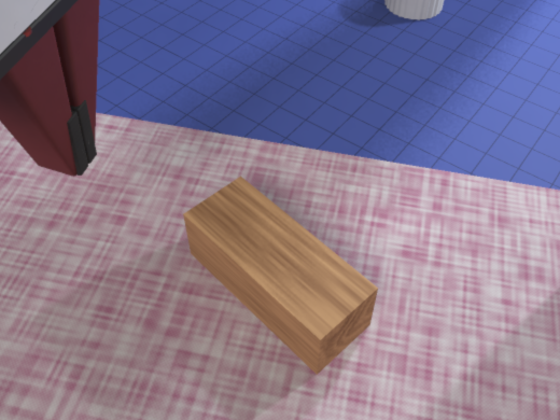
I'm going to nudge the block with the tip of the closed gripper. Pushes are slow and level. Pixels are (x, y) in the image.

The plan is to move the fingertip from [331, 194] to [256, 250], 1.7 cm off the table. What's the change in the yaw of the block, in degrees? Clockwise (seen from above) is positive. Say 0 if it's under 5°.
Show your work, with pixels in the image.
In the image, it goes mostly left.
The center of mass is at [276, 269].
The push's line passes above the center of mass.
Pushing left, above the center of mass, turns it counterclockwise.
Answer: -31
